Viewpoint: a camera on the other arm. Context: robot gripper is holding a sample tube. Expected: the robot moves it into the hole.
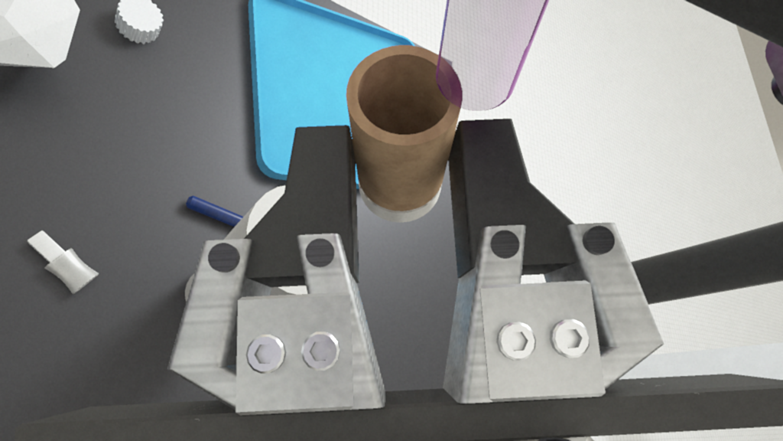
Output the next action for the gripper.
Shift the sample tube 11.0 mm left and 3.5 mm closer to the camera. Then push it straight in.
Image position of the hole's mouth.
(404, 93)
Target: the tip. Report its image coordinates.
(474, 80)
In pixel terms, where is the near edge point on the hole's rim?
(396, 134)
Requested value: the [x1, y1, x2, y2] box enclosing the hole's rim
[357, 54, 451, 134]
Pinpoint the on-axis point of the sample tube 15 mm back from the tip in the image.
(493, 11)
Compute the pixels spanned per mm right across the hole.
6.1
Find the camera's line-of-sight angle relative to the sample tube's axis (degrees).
38 degrees
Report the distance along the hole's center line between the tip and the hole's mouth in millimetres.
1.3 mm
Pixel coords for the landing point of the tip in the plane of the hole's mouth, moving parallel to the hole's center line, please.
(473, 85)
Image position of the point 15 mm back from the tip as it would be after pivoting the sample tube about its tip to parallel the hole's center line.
(492, 13)
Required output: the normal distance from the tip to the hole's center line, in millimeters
11.5 mm
